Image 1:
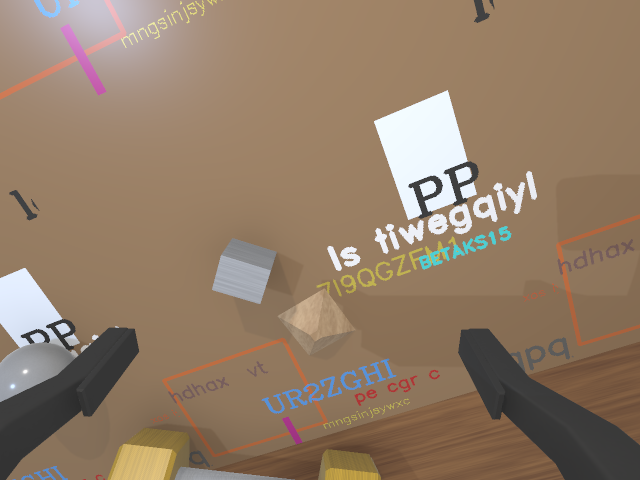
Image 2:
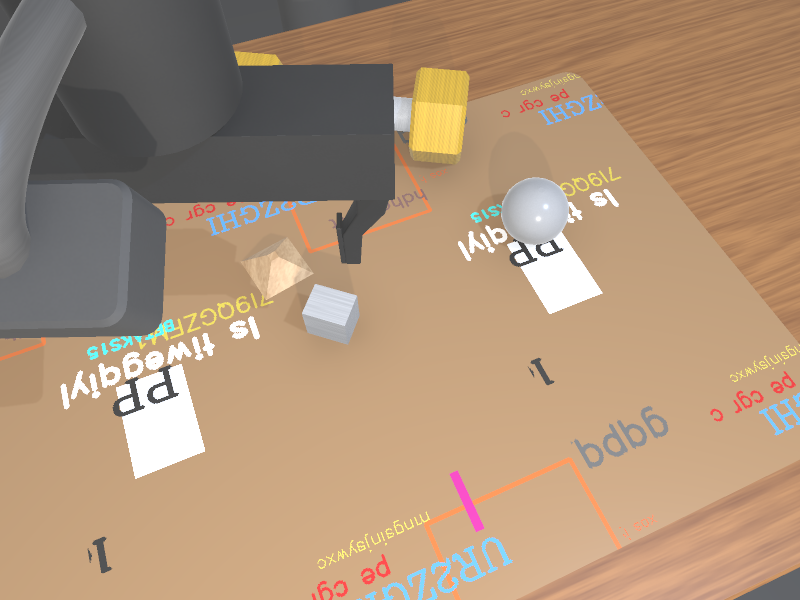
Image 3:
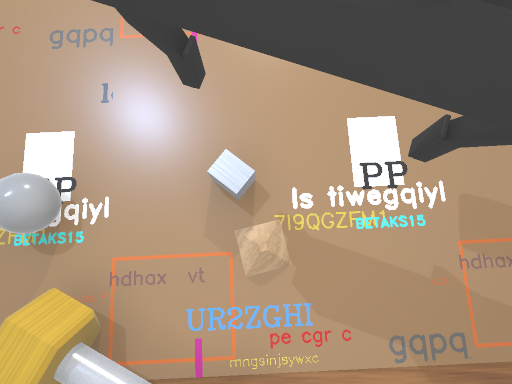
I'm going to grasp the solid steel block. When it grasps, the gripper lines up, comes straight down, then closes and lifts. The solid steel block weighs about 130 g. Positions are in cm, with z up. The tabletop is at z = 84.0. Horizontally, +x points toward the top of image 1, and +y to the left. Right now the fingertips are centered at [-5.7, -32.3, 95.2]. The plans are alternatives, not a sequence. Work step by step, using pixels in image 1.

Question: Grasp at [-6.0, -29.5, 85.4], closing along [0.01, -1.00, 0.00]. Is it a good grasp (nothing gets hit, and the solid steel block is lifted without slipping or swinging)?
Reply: Open fingertips: [170, 243] and [354, 242]
Their height above the table: 1.4 cm
Way in: clear.
The fingers overlap it by 1.3 cm from their tips.
They meet a corner or a slope.
That's too steep for friction to hold.
Answer: No.

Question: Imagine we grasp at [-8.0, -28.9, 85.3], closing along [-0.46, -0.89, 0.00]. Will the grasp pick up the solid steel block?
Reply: Open fingertips: [169, 235] and [332, 311]
Their height above the table: 1.3 cm
Way in: clear.
The fingers overlap it by 1.4 cm from their tips.
Width at the pads: 2.8 cm
Once gripped, the pads press on it about 5° from head-on.
Weight: about 130 g
Center of mass: [245, 270], 0.1 cm horizontally from the middle of where it's gripped
The pads can hold that.
Answer: Yes

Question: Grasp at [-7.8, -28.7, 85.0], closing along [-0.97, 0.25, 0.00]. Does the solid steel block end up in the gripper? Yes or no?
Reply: Open fingertips: [234, 341] and [268, 183]
Their height above the table: 1.0 cm
Way in: clear.
The fingers overlap it by 1.7 cm from their tips.
Width at the pads: 2.2 cm
Once gripped, the pads press on it head-on.
Weight: about 130 g
Center of mass: [245, 270], 0.2 cm horizontally from the middle of where it's gripped
The pads can hold that.
Answer: Yes

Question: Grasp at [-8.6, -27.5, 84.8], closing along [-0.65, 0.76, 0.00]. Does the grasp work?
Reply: Open fingertips: [174, 326] and [296, 225]
Their height above the table: 0.8 cm
Way in: clear.
The fingers overlap it by 2.0 cm from their tips.
Width at the pads: 2.5 cm
Once gripped, the pads press on it about 10° from head-on.
Weight: about 130 g
Center of mass: [245, 270], 0.0 cm horizontally from the middle of where it's gripped
The pads can hold that.
Answer: Yes.

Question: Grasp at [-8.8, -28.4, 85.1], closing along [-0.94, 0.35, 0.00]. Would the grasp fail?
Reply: Open fingertips: [222, 353] and [272, 205]
Their height above the table: 1.1 cm
Way in: clear.
The fingers overlap it by 1.6 cm from their tips.
Width at the pads: 2.2 cm
Once gripped, the pads press on it head-on.
Weight: about 130 g
Center of mass: [245, 270], 0.3 cm horizontally from the middle of where it's gripped
The pads can hold that.
Answer: No

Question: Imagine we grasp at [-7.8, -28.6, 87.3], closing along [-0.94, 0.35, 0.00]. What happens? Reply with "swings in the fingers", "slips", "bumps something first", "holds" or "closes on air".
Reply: Open fingertips: [214, 361] and [270, 196]
Their height above the table: 3.3 cm
Way in: clear.
Between the pads: nothing. They close 0.5 cm short of it.
Answer: closes on air

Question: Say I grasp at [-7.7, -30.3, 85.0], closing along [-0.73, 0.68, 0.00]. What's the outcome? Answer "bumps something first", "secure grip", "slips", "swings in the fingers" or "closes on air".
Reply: Open fingertips: [223, 323] and [339, 205]
Their height above the table: 1.0 cm
Way in: clear.
The fingers overlap it by 1.7 cm from their tips.
They meet a corner or a slope.
That's too steep for friction to hold.
Answer: slips
